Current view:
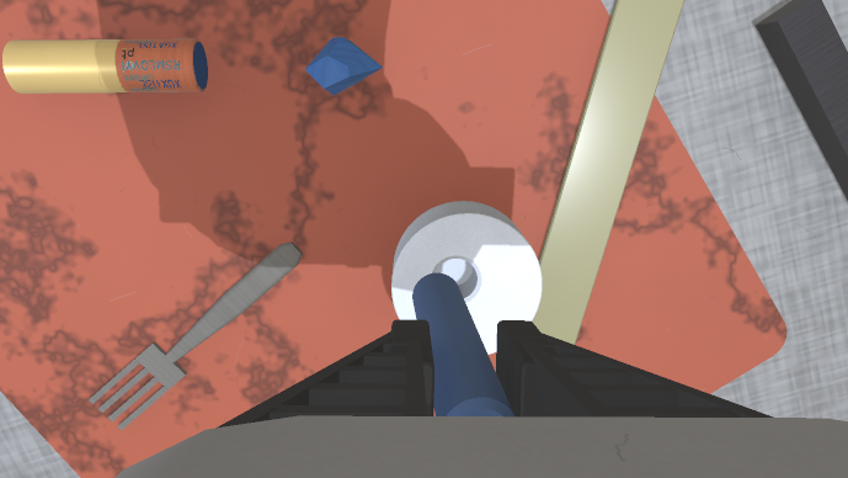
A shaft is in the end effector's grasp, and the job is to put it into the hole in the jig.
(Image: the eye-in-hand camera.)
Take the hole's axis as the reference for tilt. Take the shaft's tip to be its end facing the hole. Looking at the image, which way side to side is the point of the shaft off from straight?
Left
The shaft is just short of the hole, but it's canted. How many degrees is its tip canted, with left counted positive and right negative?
+3°
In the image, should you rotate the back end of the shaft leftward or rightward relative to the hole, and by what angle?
Leftward, 3°
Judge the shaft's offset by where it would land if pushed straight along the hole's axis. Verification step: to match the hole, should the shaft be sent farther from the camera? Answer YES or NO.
YES
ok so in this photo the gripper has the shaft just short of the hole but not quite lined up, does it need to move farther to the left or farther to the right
farther to the right
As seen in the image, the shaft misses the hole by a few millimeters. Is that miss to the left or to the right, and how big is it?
To the left, 8 mm
